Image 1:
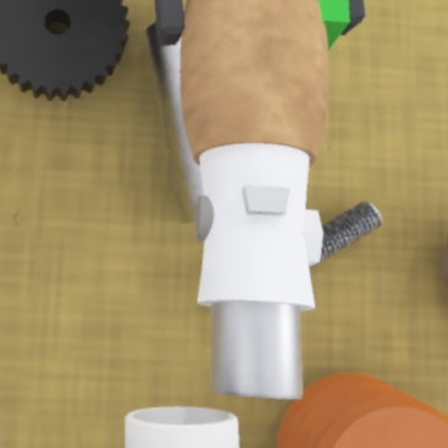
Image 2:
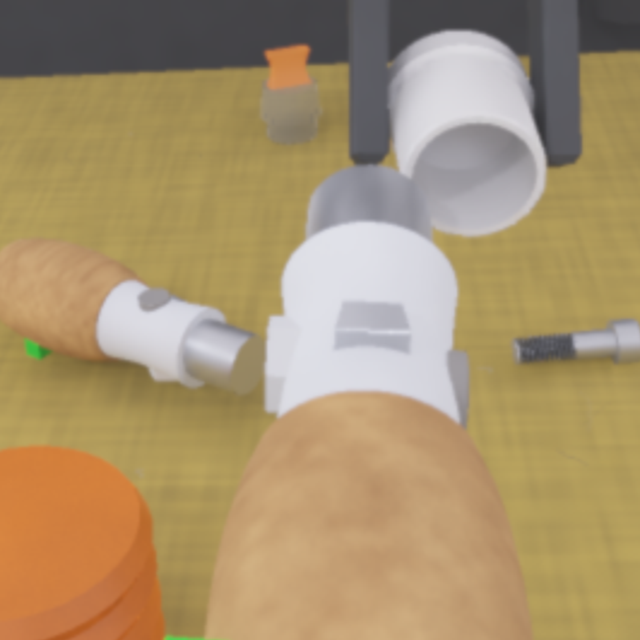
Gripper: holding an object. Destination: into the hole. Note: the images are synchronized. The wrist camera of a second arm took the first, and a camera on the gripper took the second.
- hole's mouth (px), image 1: (180, 415)
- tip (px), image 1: (256, 395)
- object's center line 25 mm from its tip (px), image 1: (254, 262)
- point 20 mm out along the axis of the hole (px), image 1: (177, 302)
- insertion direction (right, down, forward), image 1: [0.01, 0.97, -0.25]
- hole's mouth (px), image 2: (474, 177)
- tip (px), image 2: (369, 211)
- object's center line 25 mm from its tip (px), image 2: (368, 336)
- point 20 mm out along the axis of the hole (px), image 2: (495, 259)
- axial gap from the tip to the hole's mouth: 2.7 mm
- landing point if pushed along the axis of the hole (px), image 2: (367, 200)
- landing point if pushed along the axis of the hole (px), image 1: (257, 411)
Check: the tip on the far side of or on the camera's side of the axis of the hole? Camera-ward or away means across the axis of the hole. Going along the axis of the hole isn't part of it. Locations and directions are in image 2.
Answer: far side
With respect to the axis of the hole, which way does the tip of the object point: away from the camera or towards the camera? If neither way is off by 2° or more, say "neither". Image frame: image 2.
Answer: towards
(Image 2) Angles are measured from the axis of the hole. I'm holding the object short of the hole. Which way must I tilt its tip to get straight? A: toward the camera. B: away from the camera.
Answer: B
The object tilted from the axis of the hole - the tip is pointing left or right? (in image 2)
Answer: right
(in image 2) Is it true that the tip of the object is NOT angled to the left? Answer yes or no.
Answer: yes
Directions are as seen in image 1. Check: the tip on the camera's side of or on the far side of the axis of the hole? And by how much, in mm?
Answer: 6.2 mm to the far side
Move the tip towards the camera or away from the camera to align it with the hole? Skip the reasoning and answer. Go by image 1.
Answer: towards
